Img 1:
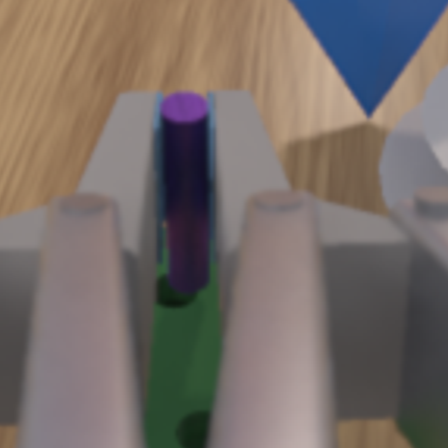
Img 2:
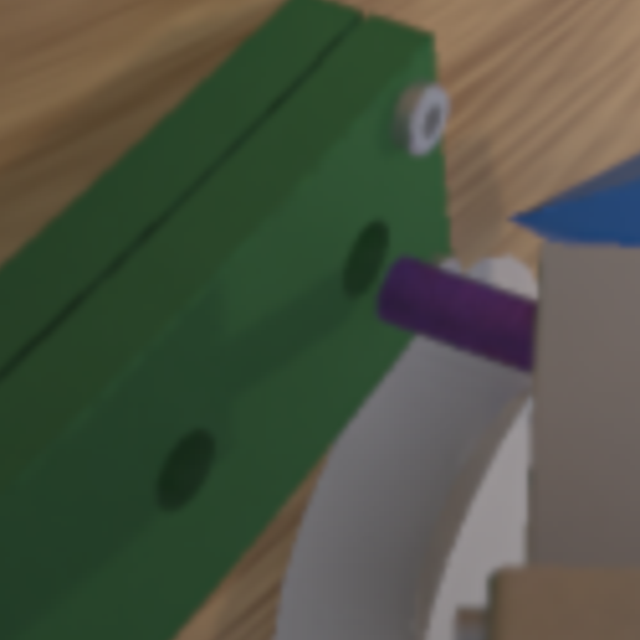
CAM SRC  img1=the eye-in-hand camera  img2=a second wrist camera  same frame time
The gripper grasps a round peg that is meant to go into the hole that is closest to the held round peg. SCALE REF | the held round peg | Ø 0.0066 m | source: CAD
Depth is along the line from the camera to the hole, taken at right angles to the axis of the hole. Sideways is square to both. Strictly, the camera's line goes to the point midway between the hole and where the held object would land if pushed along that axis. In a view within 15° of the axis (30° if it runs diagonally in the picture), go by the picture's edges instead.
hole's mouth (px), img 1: [174, 290]
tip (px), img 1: [189, 278]
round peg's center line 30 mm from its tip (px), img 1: [185, 133]
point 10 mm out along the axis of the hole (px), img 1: [172, 247]
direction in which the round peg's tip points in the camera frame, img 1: [0.03, 0.74, 0.67]
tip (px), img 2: [394, 288]
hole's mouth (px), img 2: [366, 258]
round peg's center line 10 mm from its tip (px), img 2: [499, 326]
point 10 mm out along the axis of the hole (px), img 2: [470, 296]
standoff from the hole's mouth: 2.7 mm
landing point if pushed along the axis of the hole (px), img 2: [367, 278]
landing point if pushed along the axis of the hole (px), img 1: [189, 289]
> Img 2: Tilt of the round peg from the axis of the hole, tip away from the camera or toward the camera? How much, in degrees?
0.0°
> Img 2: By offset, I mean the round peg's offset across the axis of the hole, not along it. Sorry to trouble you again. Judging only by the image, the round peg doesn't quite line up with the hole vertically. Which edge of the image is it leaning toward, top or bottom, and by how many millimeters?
Bottom, 1.7 mm
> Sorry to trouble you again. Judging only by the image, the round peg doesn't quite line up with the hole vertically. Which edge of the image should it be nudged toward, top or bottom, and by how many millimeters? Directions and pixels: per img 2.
Top, 1.7 mm
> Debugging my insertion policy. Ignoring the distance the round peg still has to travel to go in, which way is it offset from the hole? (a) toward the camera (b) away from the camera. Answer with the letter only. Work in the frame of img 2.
b
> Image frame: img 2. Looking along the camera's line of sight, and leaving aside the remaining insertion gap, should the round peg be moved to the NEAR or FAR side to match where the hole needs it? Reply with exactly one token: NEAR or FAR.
NEAR
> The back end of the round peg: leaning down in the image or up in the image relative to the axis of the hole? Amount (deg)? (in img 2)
0.0°
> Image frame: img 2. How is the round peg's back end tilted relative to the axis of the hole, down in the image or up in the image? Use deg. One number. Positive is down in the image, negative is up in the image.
0.0
